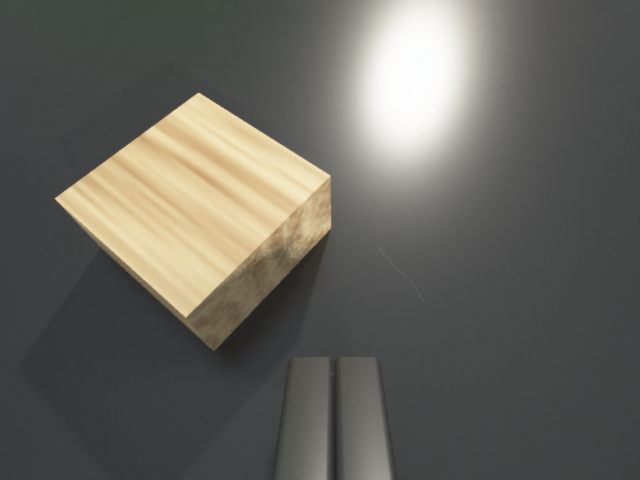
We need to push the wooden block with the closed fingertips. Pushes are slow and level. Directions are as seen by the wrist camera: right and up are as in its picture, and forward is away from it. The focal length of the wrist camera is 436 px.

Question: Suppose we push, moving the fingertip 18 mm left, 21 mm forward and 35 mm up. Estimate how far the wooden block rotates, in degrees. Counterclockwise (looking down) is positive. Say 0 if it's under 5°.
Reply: 11

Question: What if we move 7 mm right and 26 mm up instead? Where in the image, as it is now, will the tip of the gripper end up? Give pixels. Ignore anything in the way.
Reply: (362, 272)

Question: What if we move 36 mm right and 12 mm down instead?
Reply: (480, 426)

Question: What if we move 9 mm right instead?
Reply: (371, 375)

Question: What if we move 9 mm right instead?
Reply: (369, 376)

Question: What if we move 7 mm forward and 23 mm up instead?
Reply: (333, 283)
